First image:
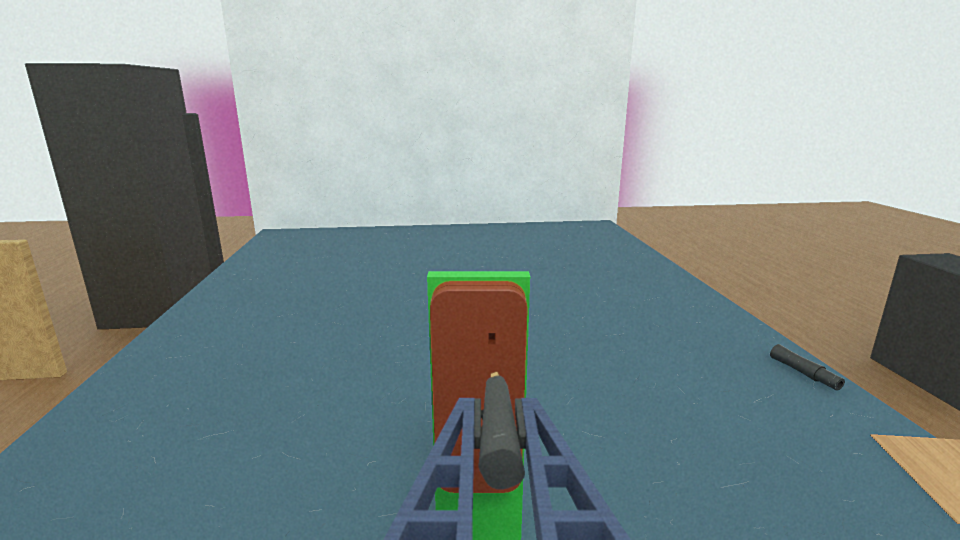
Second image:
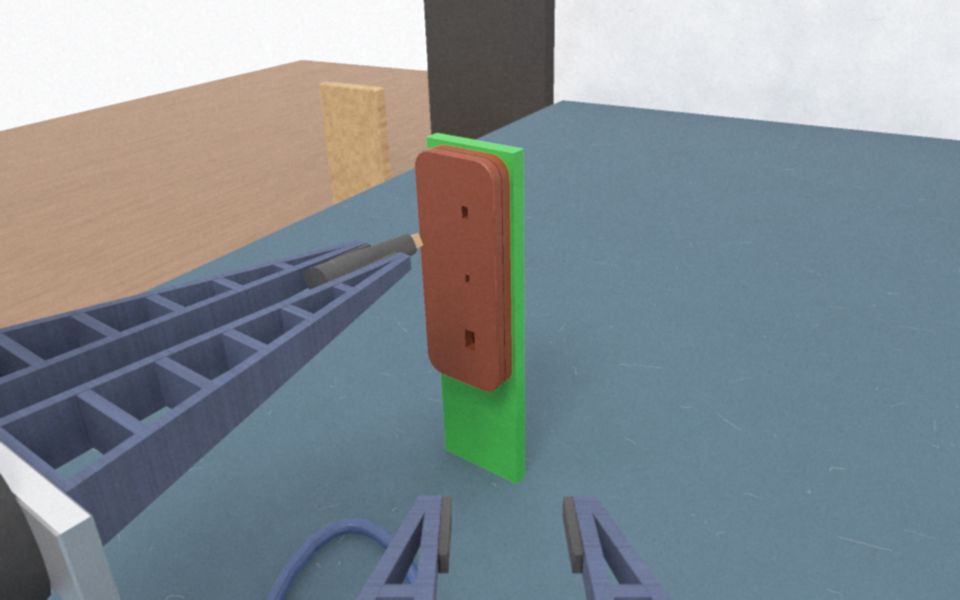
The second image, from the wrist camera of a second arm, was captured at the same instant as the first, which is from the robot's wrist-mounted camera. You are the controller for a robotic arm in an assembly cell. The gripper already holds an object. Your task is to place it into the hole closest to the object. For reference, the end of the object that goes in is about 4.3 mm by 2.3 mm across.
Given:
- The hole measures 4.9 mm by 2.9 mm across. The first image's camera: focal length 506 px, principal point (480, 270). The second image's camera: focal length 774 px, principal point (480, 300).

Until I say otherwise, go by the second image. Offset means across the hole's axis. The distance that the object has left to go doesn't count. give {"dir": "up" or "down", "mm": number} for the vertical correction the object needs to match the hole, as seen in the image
{"dir": "up", "mm": 1.6}
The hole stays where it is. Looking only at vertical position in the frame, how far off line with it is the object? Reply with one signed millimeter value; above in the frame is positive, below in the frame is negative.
-1.6 mm
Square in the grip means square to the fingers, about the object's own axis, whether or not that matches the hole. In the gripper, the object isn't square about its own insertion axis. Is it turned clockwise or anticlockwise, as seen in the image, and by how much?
anticlockwise, 24°
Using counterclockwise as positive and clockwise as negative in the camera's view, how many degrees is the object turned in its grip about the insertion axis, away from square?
+24°
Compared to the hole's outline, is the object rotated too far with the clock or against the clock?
against
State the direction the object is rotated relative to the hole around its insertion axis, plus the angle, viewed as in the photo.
counterclockwise, 24°
